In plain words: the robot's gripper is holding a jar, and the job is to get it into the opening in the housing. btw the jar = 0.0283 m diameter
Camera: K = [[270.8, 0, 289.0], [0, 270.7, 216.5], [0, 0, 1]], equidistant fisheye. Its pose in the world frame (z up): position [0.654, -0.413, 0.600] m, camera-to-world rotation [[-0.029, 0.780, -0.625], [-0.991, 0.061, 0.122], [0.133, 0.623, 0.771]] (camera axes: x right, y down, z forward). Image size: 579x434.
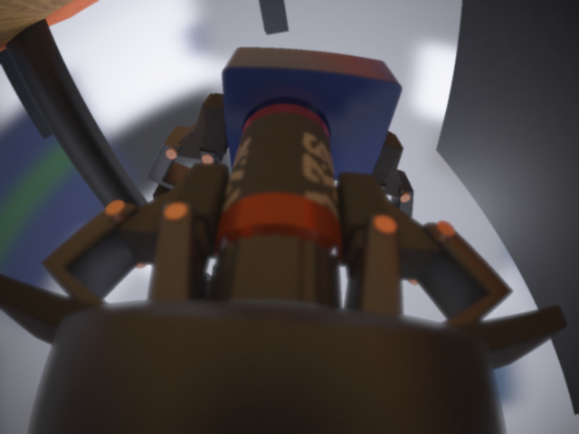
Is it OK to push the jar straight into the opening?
Yes. It's lined up and straight, so slide it straight in.
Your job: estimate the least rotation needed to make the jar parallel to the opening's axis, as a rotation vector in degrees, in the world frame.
[0, 0, 0]
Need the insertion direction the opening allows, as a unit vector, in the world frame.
[-1.00, 0.00, -0.04]
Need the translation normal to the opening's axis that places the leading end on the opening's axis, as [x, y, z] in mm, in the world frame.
[0.0, -0.1, 0.1]
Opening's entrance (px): [286, 136]
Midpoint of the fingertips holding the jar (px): [282, 189]
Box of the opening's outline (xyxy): [241, 96, 330, 168]
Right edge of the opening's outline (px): [330, 139]
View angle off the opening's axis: 36°
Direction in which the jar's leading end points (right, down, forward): [0.03, -0.80, 0.60]
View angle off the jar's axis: 36°
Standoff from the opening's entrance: 1.4 mm
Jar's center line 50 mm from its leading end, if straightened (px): [277, 284]
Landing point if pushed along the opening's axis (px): [285, 135]
